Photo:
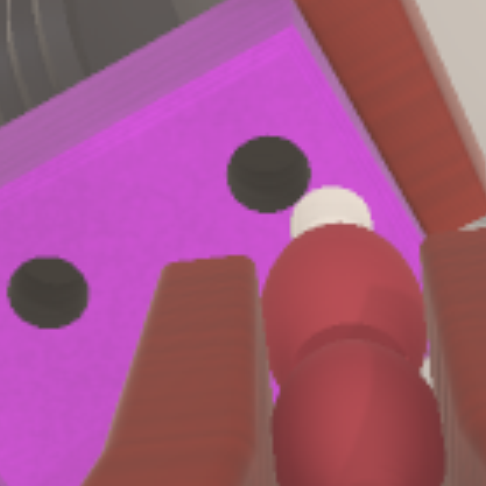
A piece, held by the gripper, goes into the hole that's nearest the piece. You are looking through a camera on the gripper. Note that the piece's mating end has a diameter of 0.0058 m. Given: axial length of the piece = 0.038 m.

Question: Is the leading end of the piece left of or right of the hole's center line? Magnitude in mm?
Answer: Right, 4 mm

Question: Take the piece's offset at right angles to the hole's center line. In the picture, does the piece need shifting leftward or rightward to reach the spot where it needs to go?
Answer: It needs shifting leftward.

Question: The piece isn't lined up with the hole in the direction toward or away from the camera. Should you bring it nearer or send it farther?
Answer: Farther

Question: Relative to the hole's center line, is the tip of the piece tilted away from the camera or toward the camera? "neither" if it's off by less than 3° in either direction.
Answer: neither

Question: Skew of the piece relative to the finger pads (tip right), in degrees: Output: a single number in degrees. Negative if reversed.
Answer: -0.4

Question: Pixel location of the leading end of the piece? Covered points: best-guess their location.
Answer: (330, 221)

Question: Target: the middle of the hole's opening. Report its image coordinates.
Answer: (268, 174)

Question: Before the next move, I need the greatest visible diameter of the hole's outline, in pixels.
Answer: 84 px

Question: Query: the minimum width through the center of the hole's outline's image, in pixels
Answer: 77 px

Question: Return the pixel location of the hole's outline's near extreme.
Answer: (264, 135)

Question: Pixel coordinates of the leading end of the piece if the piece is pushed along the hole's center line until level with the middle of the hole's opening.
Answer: (322, 157)

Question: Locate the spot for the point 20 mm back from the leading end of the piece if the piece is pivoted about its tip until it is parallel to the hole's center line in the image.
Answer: (347, 355)
